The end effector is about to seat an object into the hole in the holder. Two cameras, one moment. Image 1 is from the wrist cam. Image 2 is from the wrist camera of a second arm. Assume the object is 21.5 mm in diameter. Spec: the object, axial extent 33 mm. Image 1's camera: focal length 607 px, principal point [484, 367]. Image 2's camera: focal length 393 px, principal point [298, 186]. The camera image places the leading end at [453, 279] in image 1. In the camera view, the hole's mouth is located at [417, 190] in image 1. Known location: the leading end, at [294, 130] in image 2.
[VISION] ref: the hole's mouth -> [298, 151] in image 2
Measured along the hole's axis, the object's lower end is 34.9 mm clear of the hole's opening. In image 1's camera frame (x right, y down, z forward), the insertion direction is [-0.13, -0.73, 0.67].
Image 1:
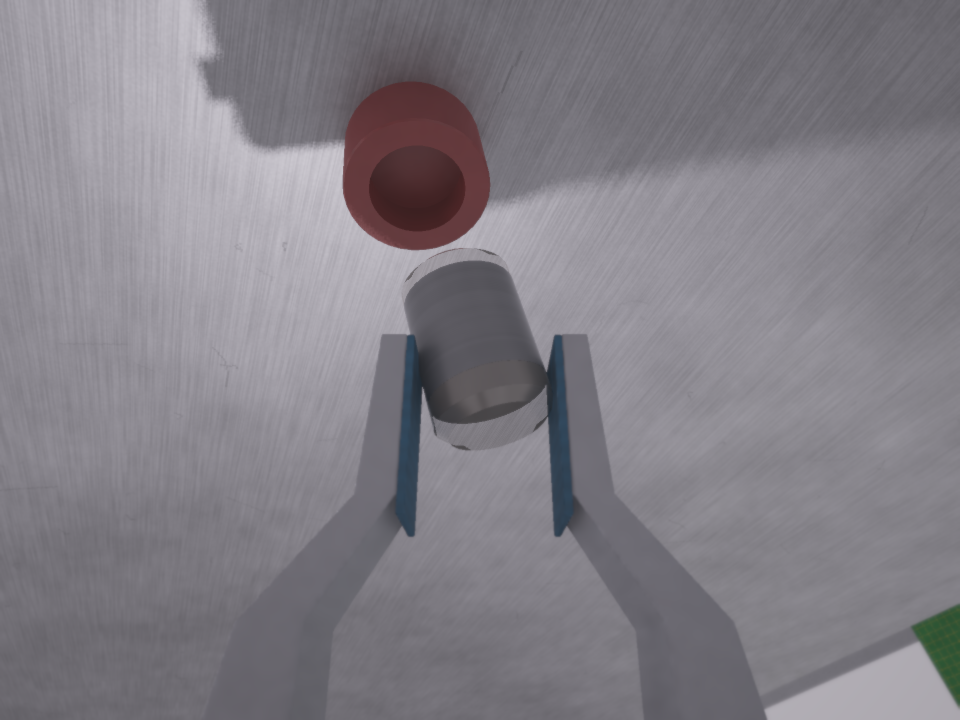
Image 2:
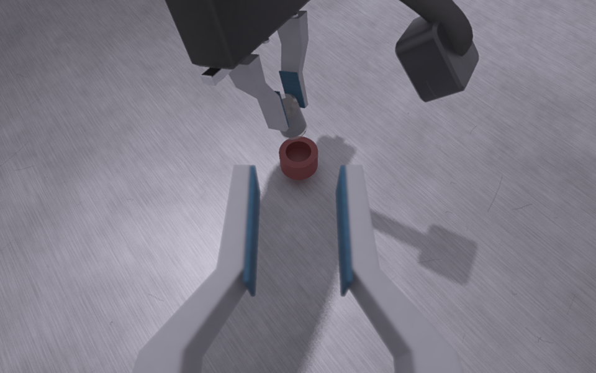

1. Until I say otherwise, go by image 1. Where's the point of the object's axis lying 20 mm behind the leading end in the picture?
[479, 364]
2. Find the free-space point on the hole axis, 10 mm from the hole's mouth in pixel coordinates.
[420, 214]
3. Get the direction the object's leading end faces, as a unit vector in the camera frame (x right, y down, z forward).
[-0.25, -0.84, 0.48]
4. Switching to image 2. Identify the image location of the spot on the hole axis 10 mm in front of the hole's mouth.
[297, 144]
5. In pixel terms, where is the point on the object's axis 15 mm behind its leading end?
[289, 118]
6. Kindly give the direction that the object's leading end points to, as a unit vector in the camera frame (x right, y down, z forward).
[0.28, 0.49, 0.82]
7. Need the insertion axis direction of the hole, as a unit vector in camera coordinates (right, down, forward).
[0.04, 0.52, 0.85]
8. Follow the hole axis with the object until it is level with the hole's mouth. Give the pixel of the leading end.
[296, 156]
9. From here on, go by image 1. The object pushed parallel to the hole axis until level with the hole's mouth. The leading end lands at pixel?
[440, 184]
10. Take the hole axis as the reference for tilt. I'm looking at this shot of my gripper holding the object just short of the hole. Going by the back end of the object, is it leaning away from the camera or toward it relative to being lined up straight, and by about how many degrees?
Away from the camera, 13°
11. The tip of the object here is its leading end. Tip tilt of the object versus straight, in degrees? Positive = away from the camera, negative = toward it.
-13°
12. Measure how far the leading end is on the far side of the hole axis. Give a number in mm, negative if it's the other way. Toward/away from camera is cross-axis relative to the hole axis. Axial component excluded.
-1
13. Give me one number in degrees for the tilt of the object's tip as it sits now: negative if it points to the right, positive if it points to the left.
+7°
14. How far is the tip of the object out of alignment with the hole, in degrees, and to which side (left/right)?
7 degrees, left
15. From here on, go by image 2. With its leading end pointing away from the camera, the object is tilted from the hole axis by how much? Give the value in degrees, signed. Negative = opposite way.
0
